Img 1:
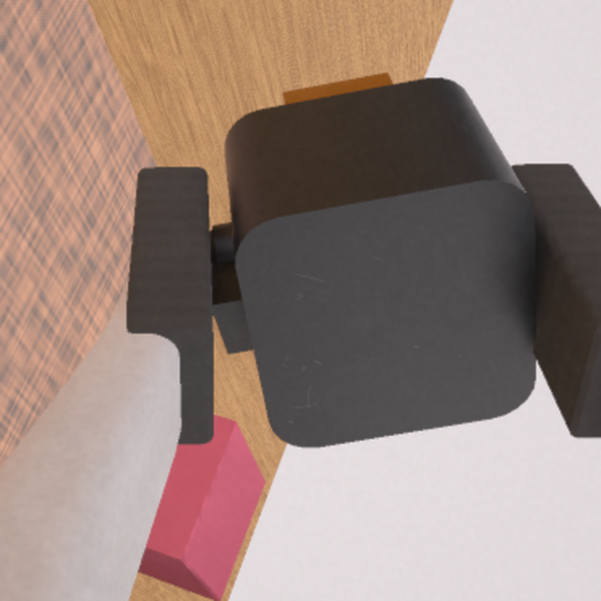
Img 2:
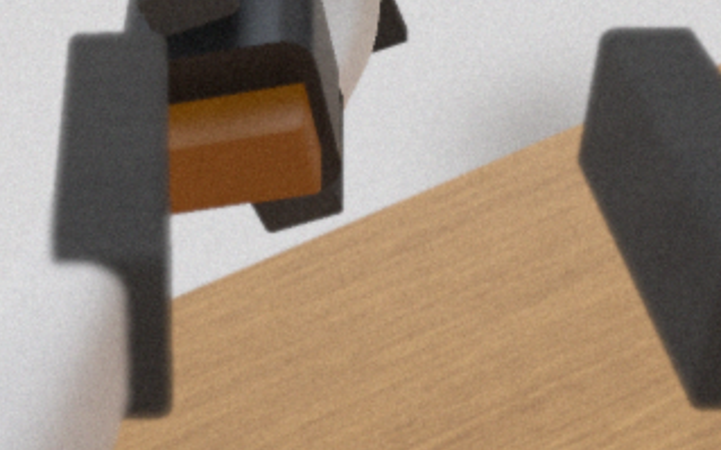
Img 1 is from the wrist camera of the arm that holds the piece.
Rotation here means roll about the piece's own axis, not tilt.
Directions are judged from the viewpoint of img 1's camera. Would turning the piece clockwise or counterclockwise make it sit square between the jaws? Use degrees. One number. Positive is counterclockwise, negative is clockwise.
-11
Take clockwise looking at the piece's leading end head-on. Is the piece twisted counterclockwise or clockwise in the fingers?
Clockwise
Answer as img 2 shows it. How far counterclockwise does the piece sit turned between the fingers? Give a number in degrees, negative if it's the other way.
-11
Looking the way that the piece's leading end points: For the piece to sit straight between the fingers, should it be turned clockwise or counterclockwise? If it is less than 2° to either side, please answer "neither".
Clockwise
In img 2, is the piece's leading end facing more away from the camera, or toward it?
Toward
